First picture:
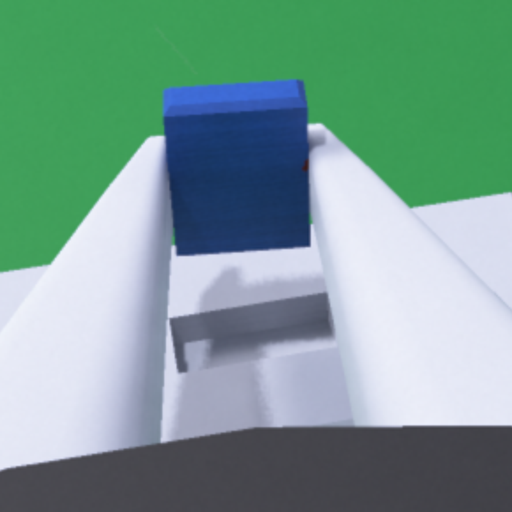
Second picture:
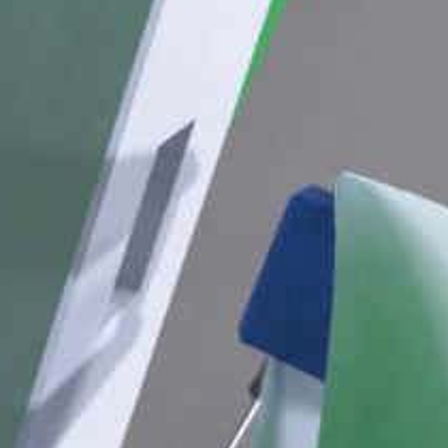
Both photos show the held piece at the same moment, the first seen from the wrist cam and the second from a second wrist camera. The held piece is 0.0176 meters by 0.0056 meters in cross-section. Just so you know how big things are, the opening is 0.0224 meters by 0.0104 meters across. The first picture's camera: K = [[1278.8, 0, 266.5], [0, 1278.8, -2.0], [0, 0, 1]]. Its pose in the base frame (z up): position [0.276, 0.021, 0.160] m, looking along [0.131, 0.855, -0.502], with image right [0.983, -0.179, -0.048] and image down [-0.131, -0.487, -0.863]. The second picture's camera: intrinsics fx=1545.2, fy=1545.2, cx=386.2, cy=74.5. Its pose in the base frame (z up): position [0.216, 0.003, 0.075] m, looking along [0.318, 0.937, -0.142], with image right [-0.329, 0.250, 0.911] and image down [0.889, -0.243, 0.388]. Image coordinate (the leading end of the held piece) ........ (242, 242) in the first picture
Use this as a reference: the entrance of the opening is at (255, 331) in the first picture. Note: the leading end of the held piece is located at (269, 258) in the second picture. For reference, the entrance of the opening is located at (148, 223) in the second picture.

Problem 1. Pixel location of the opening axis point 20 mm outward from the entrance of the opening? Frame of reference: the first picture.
(246, 216)
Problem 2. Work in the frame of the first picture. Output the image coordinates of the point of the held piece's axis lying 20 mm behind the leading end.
(235, 121)
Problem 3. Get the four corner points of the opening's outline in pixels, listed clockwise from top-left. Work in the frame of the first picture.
(168, 318), (327, 291), (344, 345), (177, 373)
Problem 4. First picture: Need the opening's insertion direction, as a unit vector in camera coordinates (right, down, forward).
[0.05, 0.86, 0.50]
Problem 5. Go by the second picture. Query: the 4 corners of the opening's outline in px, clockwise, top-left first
(159, 145), (196, 117), (138, 293), (99, 330)
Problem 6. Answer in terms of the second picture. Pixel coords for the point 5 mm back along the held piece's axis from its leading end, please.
(310, 278)
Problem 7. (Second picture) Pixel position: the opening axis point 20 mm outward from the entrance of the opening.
(317, 299)
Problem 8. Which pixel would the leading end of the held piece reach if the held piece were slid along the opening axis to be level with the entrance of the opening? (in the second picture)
(161, 210)
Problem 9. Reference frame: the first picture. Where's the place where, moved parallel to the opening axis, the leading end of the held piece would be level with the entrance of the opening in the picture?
(248, 315)
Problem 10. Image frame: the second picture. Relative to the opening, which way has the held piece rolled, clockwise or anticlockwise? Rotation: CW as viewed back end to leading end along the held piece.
Clockwise
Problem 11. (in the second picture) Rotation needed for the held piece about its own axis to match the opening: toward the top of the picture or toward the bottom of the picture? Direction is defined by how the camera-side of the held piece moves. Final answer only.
Down
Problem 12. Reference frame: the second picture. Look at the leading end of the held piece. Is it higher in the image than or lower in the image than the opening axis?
Higher
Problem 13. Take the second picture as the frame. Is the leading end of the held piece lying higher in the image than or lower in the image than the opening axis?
Higher
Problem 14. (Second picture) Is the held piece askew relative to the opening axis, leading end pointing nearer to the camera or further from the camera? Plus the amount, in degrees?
Further, 1 degree
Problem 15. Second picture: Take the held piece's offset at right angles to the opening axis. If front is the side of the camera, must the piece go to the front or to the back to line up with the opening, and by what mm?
To the front, 2.7 mm.
